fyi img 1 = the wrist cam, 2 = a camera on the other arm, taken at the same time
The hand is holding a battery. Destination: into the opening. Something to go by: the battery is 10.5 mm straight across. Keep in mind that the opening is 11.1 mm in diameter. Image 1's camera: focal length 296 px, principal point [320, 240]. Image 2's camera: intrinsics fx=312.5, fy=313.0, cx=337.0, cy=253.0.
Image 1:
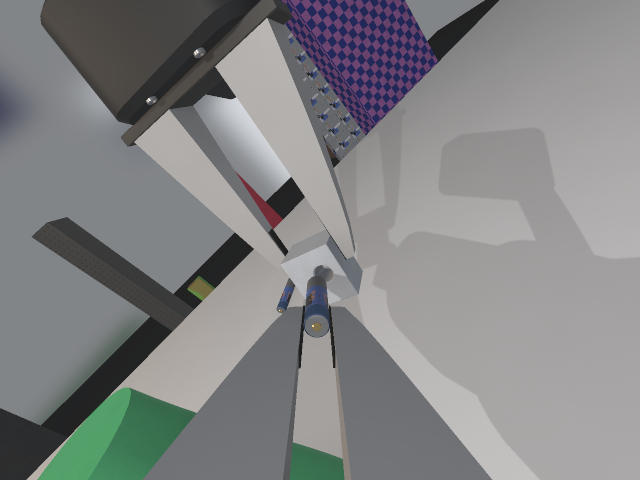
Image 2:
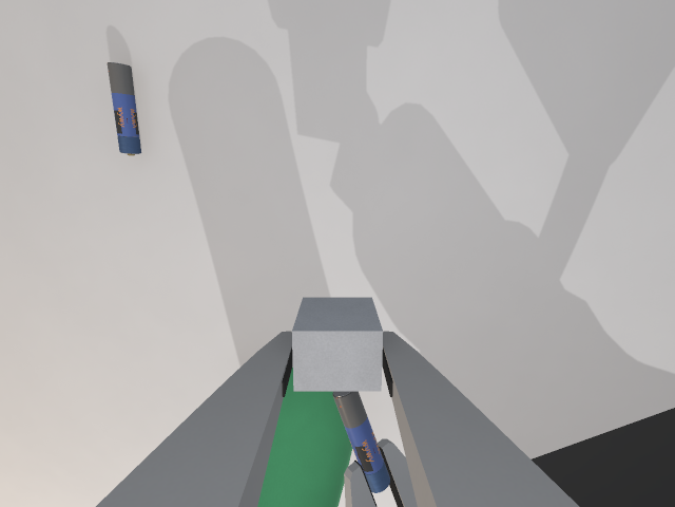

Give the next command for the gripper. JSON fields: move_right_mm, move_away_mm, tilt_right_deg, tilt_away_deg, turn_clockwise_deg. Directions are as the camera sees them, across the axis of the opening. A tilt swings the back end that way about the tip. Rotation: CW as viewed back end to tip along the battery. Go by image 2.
{"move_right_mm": 1.6, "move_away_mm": 0.5, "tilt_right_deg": -20, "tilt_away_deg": 6, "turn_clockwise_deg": 0}
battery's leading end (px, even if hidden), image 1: [316, 284]
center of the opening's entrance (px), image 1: [323, 274]
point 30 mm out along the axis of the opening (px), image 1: [310, 310]
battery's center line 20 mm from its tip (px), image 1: [316, 300]
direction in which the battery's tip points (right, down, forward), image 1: [-0.01, -0.22, 0.98]
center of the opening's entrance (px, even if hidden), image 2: [348, 367]
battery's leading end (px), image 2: [344, 389]
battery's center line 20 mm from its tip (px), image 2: [360, 432]
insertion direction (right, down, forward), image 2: [0.00, -0.98, -0.19]
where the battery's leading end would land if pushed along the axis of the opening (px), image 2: [344, 368]
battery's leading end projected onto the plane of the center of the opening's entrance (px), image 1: [320, 274]
